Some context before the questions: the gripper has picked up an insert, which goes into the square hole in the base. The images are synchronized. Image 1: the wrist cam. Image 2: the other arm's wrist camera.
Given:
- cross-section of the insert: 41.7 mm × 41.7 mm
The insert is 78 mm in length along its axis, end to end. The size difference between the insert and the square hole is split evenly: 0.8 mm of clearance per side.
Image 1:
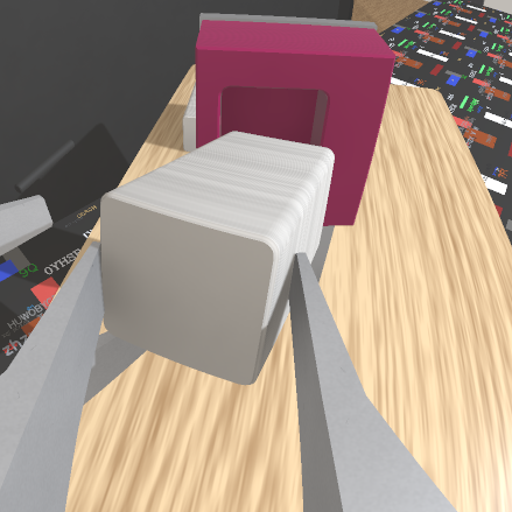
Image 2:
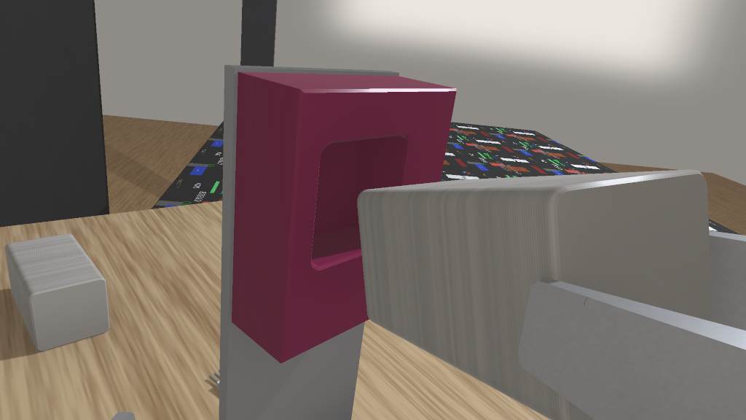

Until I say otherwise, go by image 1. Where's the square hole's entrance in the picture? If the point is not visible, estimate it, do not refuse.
(271, 135)
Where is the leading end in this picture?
(273, 191)
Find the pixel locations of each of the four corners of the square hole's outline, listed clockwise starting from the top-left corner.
(220, 87), (329, 91), (315, 175), (218, 173)
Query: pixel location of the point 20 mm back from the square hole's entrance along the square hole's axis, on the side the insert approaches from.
(274, 164)
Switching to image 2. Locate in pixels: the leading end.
(419, 248)
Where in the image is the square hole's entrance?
(364, 199)
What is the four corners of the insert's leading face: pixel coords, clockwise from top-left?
(357, 193), (464, 181), (473, 297), (369, 321)
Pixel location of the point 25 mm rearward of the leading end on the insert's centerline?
(465, 257)
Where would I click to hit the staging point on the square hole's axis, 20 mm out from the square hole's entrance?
(407, 219)
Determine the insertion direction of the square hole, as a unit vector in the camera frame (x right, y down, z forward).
[-0.73, -0.33, 0.61]
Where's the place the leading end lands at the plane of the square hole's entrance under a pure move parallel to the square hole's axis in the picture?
(361, 220)
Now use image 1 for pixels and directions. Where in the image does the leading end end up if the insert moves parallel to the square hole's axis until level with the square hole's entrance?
(269, 150)
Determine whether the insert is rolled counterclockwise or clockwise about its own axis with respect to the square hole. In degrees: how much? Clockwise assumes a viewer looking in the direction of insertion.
0 degrees
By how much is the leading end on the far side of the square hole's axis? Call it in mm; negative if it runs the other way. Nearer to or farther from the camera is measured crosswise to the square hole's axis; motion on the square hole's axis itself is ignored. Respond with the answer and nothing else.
+7.8
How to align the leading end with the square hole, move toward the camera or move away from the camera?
Toward
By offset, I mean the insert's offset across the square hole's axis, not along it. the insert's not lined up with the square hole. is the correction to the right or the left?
to the right
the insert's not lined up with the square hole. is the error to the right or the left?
to the left
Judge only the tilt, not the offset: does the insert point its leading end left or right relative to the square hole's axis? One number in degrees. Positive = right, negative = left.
+17
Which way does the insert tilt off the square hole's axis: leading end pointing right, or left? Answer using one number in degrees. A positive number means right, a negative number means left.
+17
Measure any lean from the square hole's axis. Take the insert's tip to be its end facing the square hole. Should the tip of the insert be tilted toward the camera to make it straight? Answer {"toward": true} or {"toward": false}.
{"toward": true}
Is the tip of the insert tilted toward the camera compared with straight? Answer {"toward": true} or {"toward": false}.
{"toward": false}
